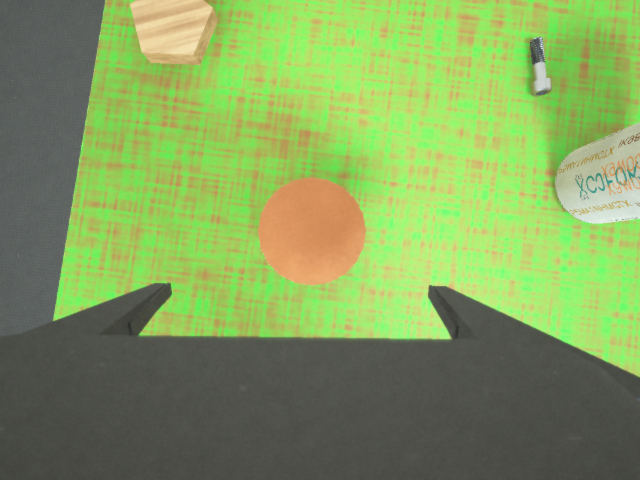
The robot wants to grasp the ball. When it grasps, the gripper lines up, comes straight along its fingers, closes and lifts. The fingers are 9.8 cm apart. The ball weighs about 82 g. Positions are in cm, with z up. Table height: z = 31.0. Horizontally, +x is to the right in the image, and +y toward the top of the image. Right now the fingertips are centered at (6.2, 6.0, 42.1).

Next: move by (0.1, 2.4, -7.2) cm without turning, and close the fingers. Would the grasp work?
Yes.

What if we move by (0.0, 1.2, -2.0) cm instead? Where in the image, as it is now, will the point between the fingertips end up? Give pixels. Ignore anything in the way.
(302, 257)

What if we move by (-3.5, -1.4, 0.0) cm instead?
(207, 327)

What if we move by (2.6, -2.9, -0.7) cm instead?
(365, 363)

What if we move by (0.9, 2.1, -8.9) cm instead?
(323, 244)

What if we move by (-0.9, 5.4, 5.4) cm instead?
(247, 83)

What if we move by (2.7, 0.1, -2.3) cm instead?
(362, 282)

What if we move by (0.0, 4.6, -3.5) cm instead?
(304, 187)
